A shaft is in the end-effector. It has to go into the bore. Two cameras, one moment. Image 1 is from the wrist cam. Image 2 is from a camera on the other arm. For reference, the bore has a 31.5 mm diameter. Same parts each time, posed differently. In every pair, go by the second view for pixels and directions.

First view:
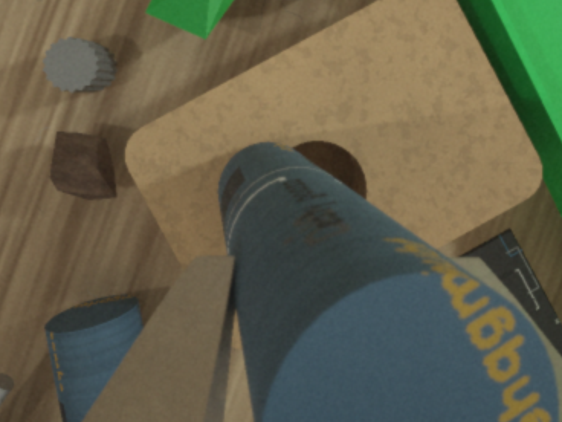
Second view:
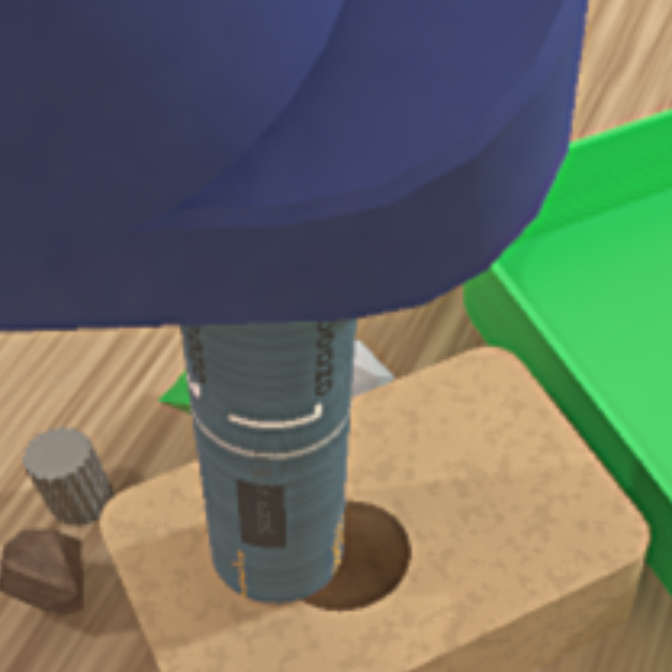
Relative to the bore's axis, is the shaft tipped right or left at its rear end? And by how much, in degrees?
right, 8°
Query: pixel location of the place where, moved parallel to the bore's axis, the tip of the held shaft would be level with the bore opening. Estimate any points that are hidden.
(278, 553)

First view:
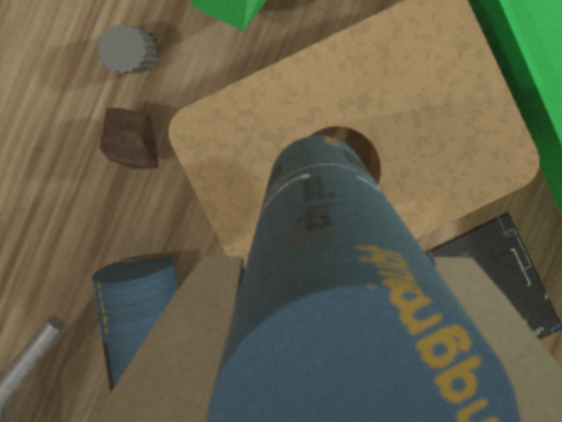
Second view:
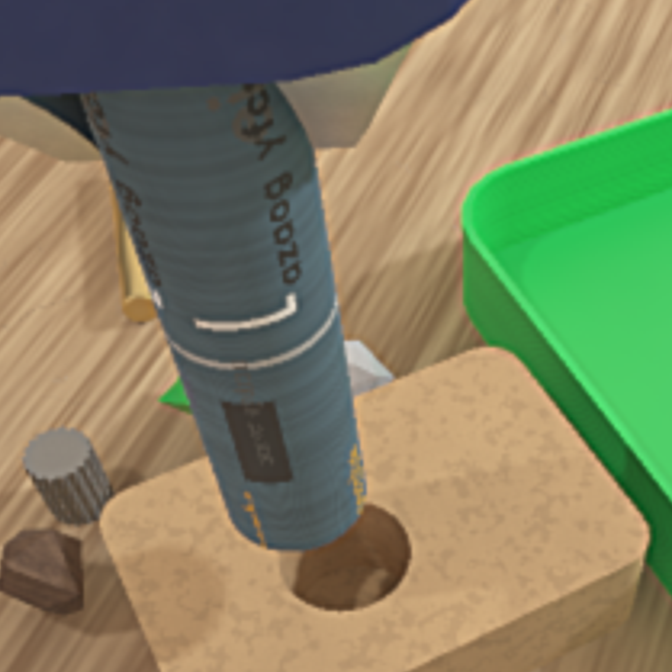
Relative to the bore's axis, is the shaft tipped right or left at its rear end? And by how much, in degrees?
0°
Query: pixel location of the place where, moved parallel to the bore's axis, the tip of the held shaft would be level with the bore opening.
(311, 555)

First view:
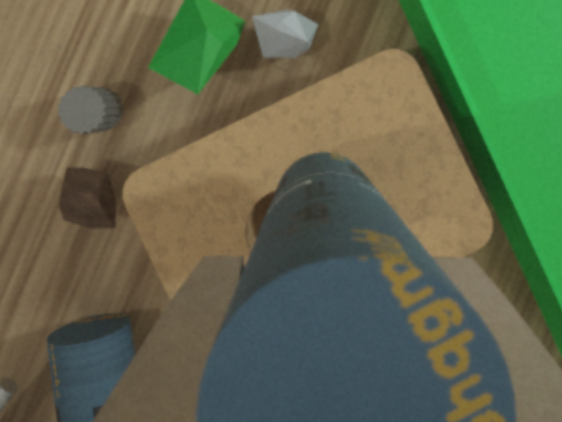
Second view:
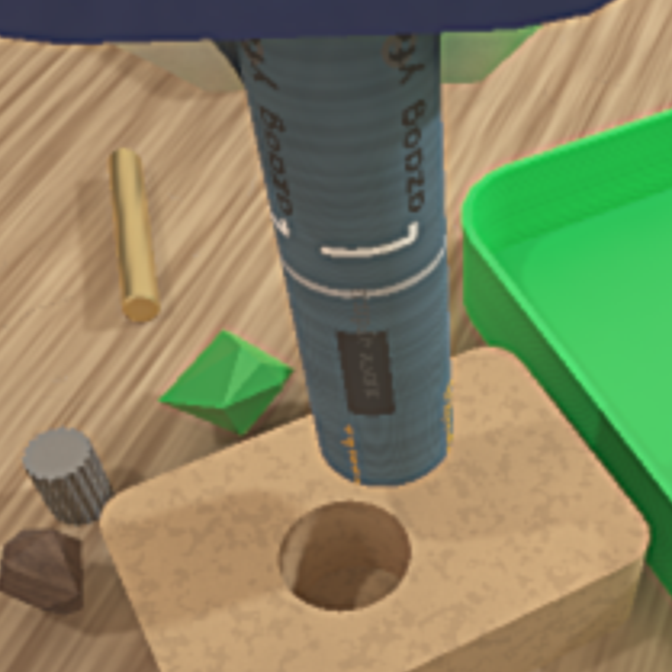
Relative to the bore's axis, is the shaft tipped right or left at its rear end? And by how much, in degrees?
0°
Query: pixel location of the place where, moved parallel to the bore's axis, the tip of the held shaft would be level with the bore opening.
(393, 499)

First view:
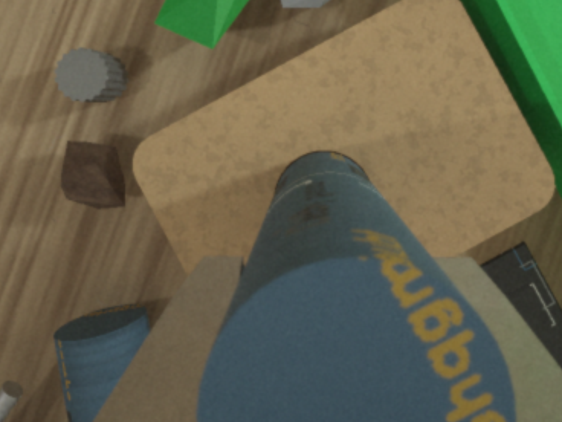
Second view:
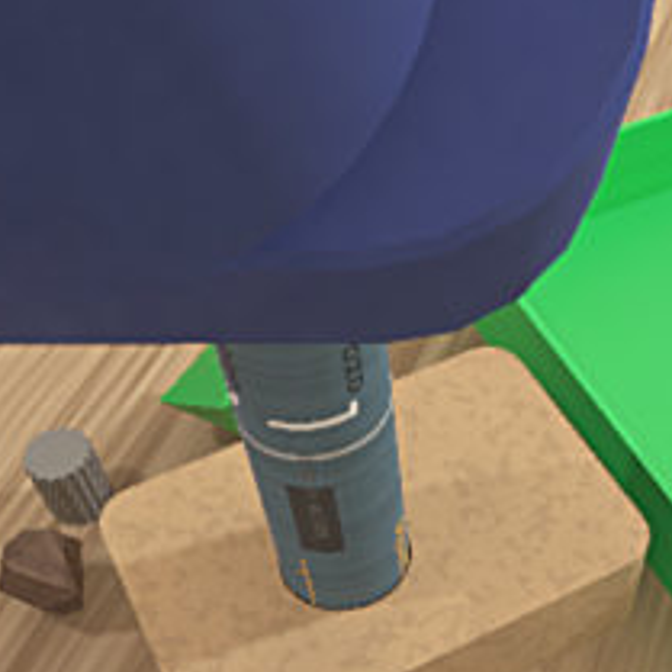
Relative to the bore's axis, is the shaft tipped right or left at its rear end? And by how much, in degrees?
0°
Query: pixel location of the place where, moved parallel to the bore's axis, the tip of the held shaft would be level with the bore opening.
(344, 554)

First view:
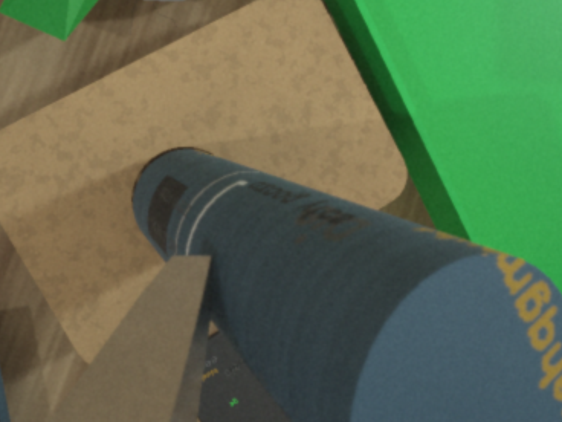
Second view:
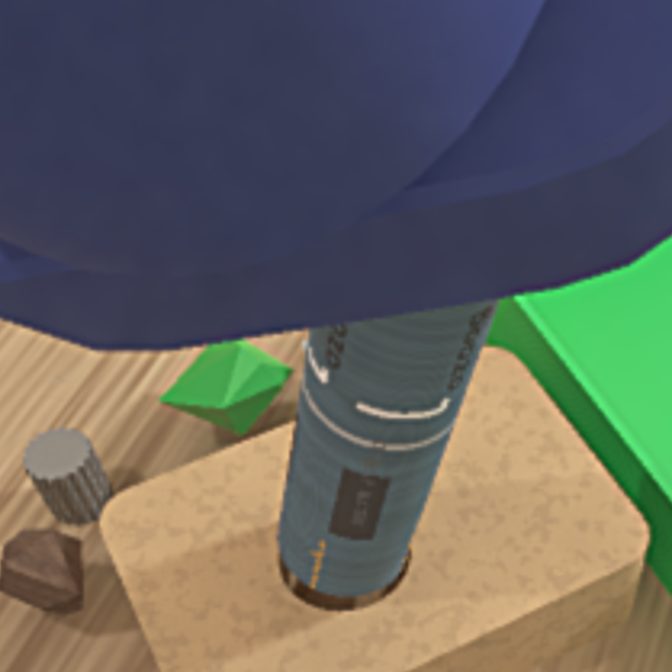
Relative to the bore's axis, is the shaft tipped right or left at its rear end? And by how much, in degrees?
right, 14°
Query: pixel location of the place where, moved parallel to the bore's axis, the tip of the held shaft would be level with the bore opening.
(346, 553)

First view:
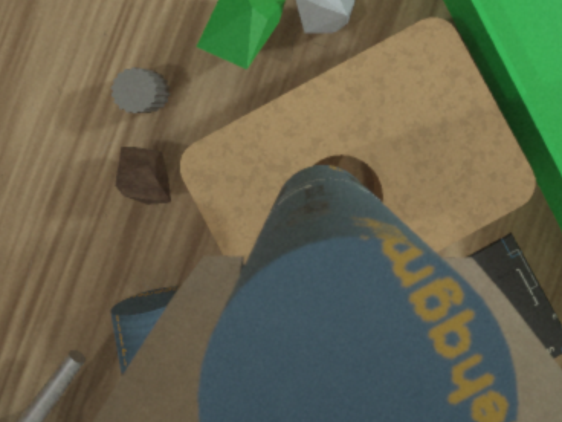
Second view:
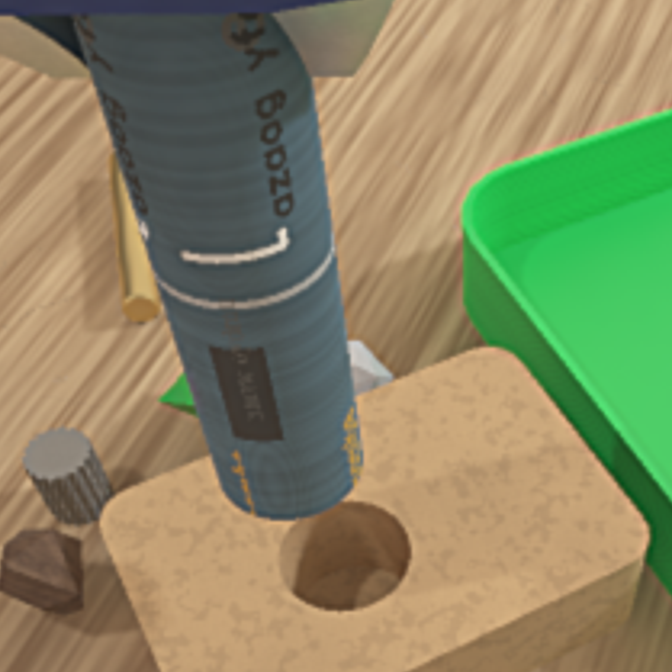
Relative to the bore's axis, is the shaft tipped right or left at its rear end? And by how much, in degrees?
right, 1°
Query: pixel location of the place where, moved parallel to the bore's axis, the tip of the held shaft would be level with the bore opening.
(312, 553)
